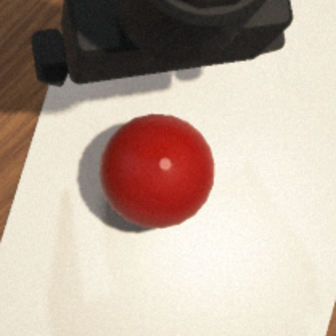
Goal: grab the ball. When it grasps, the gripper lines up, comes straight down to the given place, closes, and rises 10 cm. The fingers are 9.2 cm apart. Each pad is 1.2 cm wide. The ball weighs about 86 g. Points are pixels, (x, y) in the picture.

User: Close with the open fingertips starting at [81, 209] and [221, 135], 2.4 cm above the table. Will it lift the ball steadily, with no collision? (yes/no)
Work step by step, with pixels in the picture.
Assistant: Way in: clear.
The fingers overlap it by 4.1 cm from their tips.
Width at the pads: 6.4 cm
Once gripped, the pads press on it head-on.
Weight: about 86 g
Center of mass: [156, 171], 0.1 cm horizontally from the middle of where it's gripped
The pads can hold that.
Answer: yes
